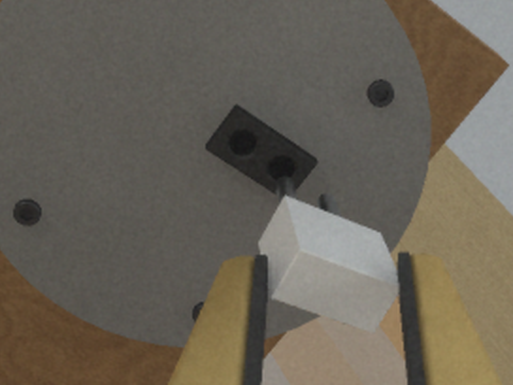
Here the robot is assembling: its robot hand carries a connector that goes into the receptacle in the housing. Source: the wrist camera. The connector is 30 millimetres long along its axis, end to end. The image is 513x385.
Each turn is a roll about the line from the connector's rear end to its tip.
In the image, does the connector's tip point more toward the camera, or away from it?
away

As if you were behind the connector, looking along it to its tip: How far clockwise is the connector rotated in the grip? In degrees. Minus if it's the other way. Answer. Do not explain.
29

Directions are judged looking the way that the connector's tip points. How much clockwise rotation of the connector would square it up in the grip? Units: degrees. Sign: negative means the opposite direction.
-29
